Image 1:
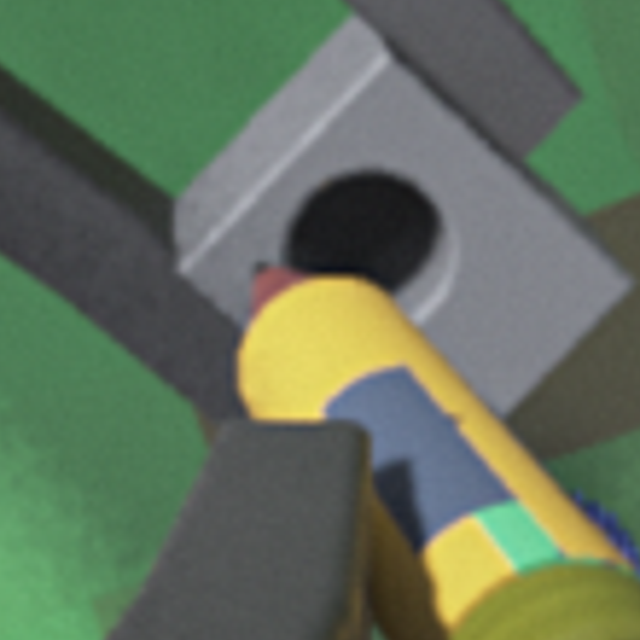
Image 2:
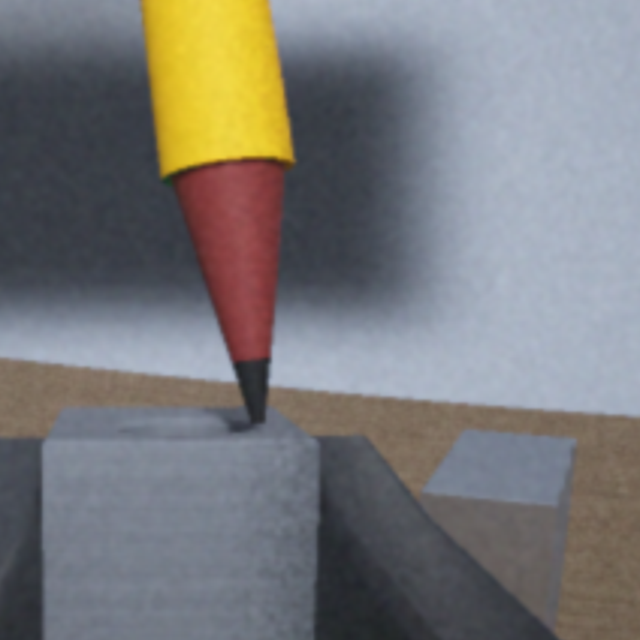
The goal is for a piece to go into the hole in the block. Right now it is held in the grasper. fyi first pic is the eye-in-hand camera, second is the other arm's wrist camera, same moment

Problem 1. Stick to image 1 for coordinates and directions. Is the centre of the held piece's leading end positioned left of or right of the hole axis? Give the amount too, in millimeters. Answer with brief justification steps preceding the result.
Leading end at (260, 269), hole at (369, 253)
Gap along the axis ≈ 1.1 mm
Pushed straight in, it lands at (260, 266)
Its miss has a component of 109.2 px left
Scale that way ≈ 10.49 px/mm
Offset = 109.2 / 10.49 = 10.4 mm
Answer: Left, 10.4 mm

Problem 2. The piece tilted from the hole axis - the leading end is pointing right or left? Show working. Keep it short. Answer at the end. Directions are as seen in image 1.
Leading end at (260, 269)
50 mm back along its center line: (400, 463)
If it were straight, that would be at (297, 474)
The difference has a component of 102.3 px right
At about 13.92 px/mm, that's 102.3 / 13.92 = 7.3 mm
Its back end leans asin(7.3 / 50) = 8° that way, so its leading end points left
Answer: Left

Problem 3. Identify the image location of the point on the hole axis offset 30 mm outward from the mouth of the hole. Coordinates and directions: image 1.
(407, 358)

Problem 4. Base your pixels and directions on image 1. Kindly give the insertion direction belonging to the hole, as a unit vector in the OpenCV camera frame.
[-0.13, -0.20, 0.97]

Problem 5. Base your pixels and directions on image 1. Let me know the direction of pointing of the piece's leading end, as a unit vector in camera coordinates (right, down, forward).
[-0.28, -0.19, 0.94]

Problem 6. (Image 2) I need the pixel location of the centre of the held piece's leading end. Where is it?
(258, 423)

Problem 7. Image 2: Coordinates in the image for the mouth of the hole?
(182, 426)

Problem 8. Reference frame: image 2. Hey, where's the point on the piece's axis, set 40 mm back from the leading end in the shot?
(214, 73)

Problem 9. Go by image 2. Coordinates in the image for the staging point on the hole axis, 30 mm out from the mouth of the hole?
(182, 167)

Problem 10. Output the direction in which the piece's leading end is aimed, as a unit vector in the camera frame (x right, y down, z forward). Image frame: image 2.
[0.11, 0.98, -0.15]

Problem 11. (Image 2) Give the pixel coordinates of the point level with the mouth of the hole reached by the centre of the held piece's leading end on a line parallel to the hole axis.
(258, 433)

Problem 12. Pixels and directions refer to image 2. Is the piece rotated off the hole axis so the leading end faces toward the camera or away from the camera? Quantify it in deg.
Toward, 5 degrees

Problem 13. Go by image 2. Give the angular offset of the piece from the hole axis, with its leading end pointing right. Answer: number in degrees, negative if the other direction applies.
7

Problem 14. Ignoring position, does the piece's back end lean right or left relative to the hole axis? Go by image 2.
Left
